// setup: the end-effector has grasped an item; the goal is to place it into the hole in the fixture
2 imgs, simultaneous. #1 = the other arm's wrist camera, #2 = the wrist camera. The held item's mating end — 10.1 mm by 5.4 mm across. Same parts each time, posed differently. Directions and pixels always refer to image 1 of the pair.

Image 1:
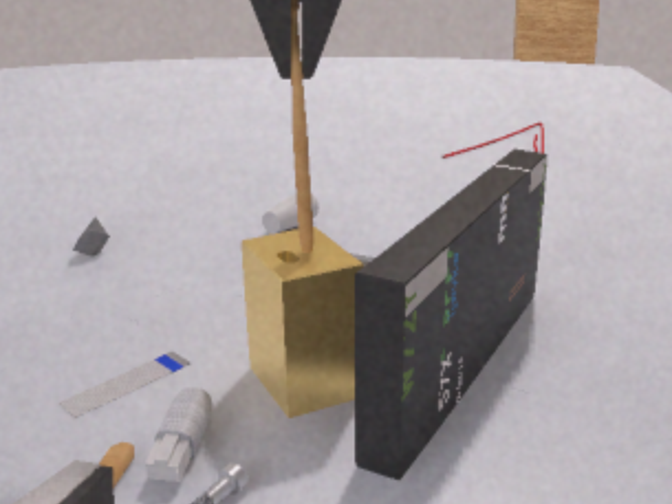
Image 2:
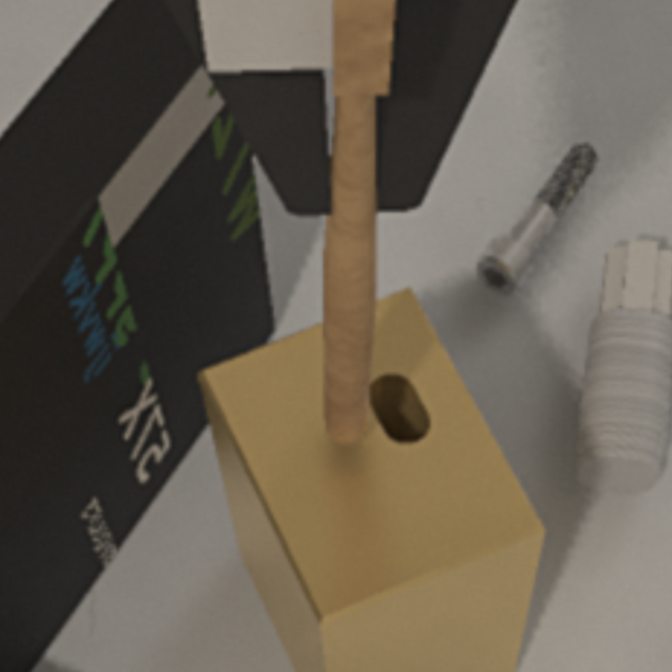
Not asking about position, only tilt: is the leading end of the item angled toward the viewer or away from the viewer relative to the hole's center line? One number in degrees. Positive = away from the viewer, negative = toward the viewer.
-12
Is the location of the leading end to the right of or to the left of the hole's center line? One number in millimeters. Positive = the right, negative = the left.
7
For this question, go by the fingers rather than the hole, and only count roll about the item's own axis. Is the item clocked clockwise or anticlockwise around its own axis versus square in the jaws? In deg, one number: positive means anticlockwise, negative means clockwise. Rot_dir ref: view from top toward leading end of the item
0
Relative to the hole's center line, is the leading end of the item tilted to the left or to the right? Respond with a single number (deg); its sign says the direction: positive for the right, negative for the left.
2
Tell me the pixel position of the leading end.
(307, 251)
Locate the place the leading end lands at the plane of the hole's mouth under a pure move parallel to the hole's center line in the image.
(307, 254)

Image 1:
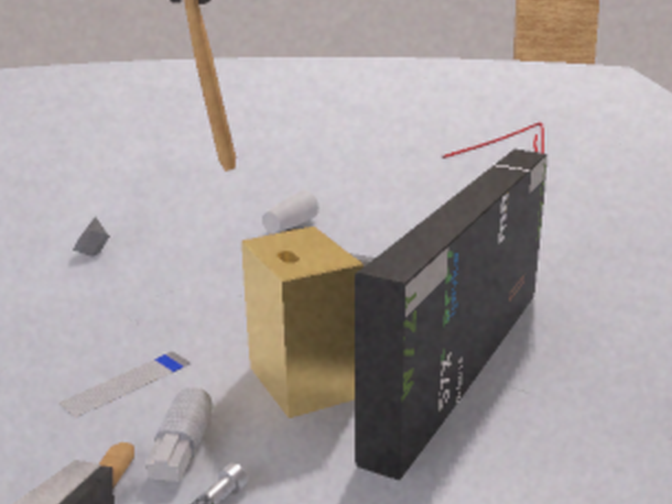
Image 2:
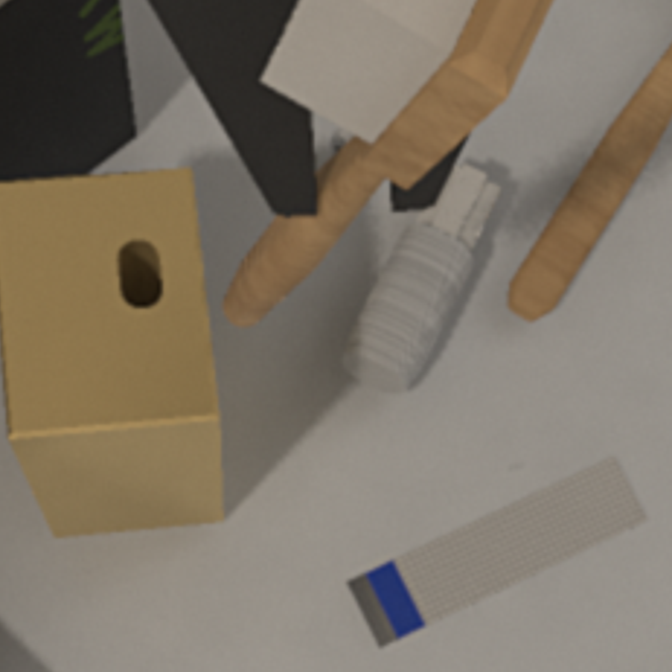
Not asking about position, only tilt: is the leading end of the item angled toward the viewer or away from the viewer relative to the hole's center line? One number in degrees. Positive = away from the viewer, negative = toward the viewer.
-13
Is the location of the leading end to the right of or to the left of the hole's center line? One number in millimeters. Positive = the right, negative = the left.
-20
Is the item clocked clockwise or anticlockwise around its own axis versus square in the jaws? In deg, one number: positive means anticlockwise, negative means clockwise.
-29
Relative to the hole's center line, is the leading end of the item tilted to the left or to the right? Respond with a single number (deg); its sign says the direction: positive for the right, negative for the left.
11
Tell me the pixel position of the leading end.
(230, 169)
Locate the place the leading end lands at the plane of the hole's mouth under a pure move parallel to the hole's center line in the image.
(234, 246)

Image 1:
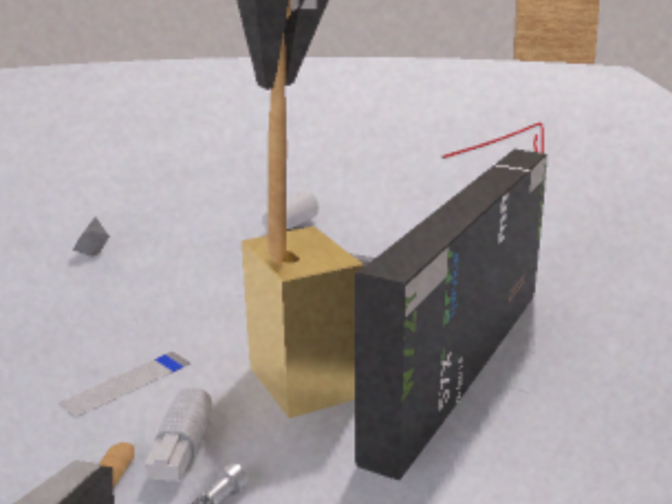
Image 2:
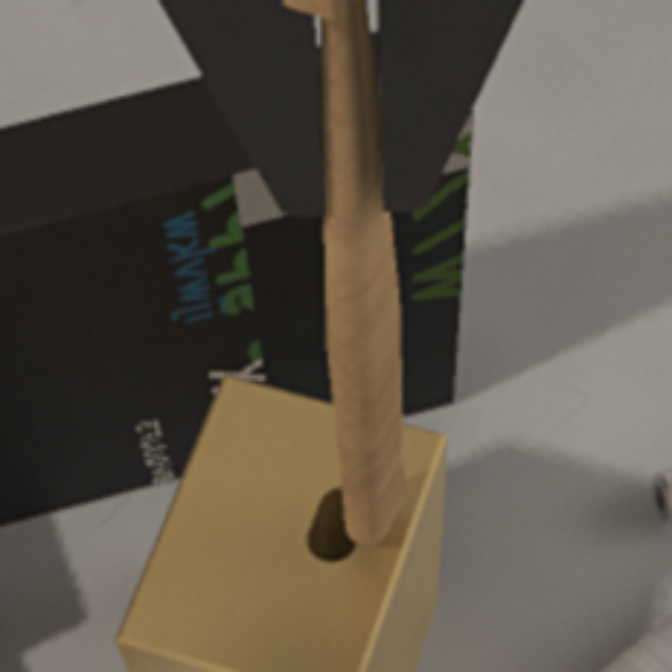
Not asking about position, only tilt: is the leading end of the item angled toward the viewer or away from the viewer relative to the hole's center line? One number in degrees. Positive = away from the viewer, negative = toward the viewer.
1
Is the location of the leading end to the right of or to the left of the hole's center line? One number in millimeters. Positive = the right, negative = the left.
-4
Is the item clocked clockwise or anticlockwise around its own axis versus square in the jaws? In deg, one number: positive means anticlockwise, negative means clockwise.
-27
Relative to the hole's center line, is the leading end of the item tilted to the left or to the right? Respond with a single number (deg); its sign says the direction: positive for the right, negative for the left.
-2
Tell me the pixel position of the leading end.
(276, 260)
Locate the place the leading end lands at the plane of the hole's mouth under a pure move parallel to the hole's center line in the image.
(276, 260)

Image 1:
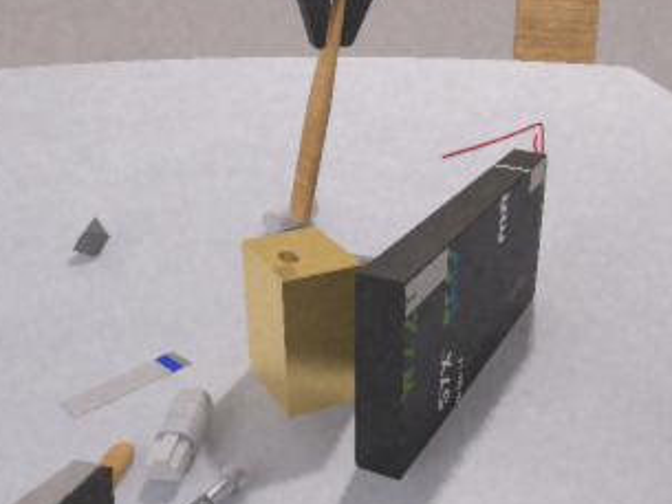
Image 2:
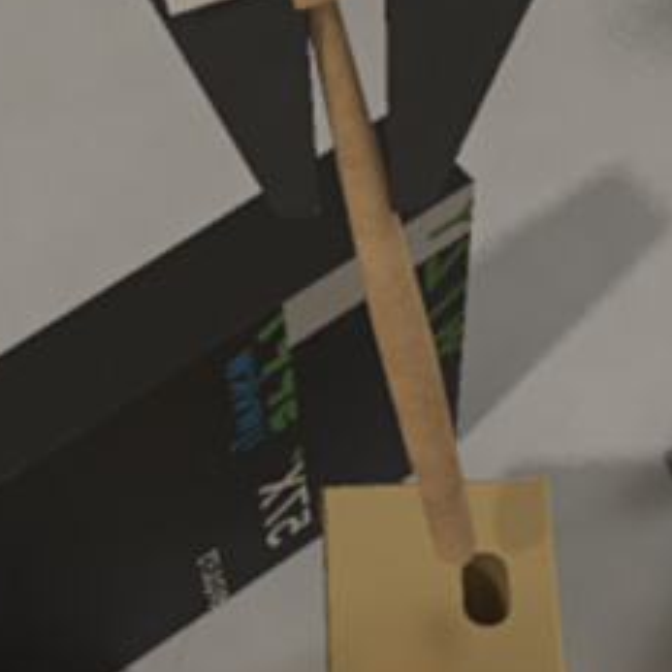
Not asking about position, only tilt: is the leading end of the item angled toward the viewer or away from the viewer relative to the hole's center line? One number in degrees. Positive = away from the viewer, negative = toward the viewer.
2
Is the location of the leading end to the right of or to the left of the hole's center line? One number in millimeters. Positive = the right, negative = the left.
4
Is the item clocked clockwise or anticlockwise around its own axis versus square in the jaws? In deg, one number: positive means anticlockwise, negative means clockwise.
10
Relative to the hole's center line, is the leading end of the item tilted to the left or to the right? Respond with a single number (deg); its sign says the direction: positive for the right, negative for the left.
-10
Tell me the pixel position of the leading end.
(298, 220)
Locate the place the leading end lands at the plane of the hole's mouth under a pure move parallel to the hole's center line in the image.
(299, 254)

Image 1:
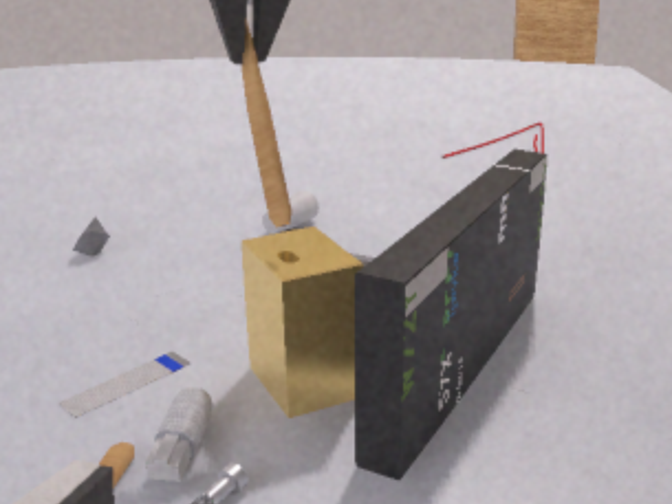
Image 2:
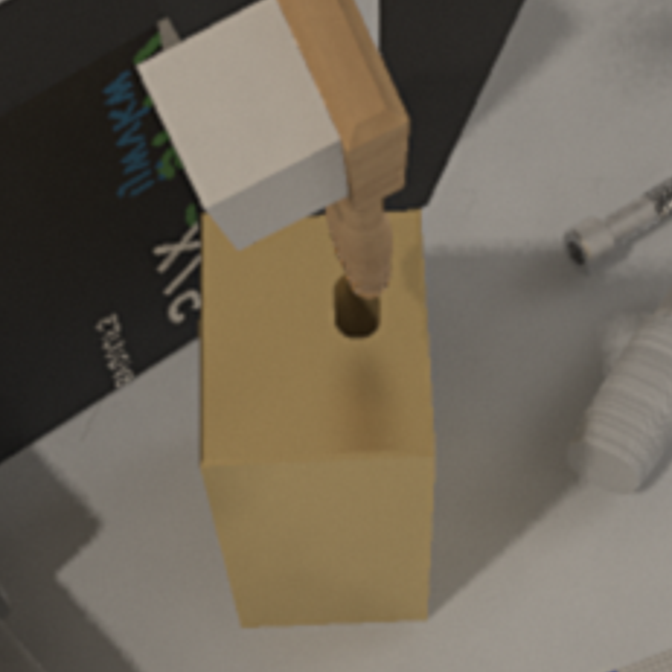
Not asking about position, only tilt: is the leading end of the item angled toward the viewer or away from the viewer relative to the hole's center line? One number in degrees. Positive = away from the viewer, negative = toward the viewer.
-28
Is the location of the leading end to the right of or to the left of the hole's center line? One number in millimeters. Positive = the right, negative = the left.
-2
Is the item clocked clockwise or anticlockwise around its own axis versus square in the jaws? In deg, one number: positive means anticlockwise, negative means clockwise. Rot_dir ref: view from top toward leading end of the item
23
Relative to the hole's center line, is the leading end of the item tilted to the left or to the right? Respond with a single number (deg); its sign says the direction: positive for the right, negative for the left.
10
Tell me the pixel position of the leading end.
(282, 225)
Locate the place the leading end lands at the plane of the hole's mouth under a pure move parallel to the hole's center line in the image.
(283, 255)

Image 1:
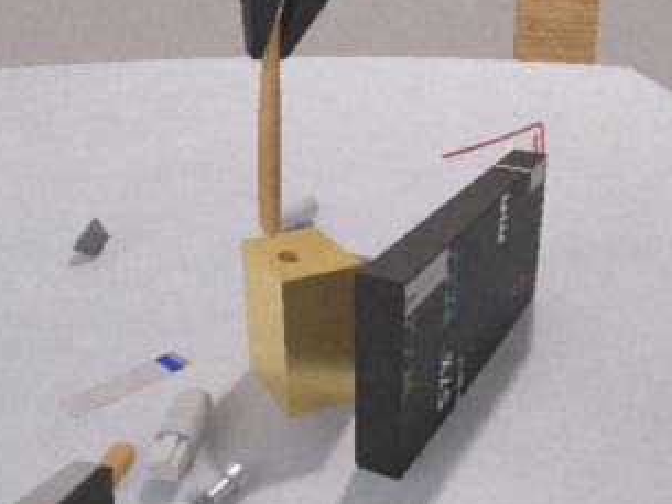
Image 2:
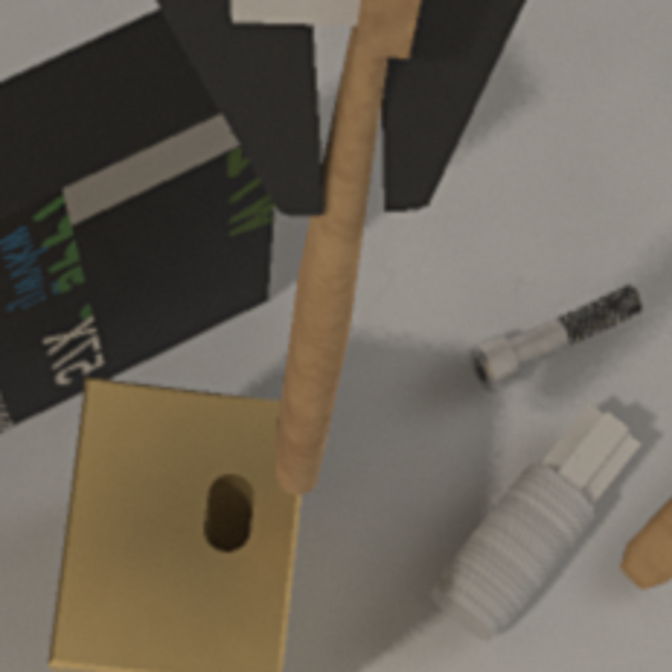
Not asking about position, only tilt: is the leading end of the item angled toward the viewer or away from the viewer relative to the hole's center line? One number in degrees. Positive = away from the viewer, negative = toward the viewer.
7
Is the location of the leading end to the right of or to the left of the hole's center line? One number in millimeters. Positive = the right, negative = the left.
-6
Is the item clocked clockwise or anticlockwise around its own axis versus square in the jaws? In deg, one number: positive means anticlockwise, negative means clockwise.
0
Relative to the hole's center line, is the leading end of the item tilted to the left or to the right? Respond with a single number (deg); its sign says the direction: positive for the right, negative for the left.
-2
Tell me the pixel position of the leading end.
(269, 233)
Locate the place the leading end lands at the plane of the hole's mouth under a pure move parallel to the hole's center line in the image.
(270, 264)
